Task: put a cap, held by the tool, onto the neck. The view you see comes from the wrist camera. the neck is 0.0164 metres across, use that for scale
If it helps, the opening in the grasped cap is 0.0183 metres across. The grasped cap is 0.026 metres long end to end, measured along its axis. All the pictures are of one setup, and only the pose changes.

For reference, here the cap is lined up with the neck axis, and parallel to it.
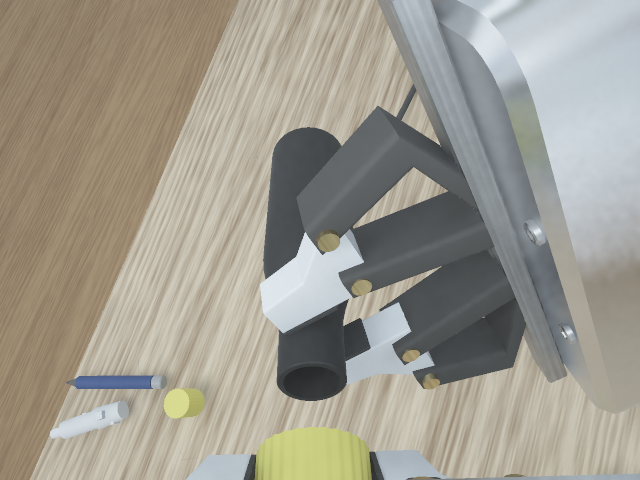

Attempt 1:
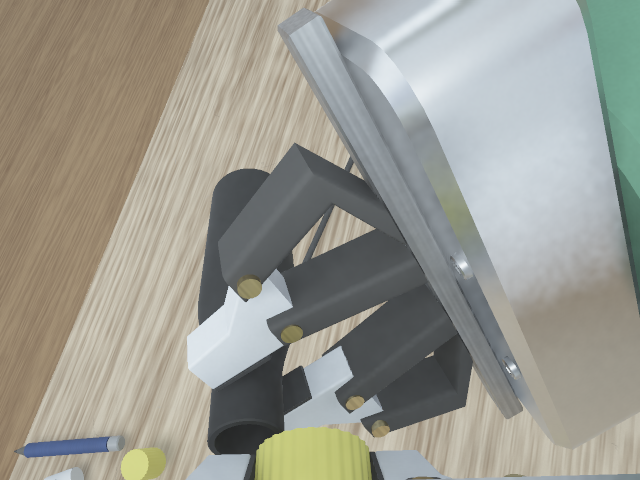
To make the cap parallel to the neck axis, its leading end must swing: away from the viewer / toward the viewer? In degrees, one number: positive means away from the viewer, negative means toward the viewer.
5
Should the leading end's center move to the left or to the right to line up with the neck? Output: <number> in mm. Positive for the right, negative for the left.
-14
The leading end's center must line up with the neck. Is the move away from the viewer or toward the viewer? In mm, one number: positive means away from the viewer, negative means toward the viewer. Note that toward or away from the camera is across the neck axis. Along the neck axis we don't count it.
1
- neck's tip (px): [246, 442]
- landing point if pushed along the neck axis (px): [310, 433]

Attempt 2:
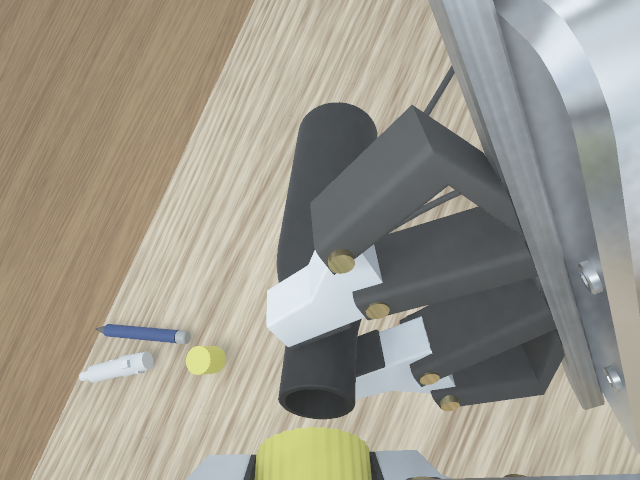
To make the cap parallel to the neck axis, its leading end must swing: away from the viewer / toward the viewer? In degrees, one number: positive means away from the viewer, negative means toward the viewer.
-6
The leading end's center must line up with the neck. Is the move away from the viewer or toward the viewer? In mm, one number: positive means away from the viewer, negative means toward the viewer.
-4
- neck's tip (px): [316, 403]
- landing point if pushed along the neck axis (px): [316, 412]
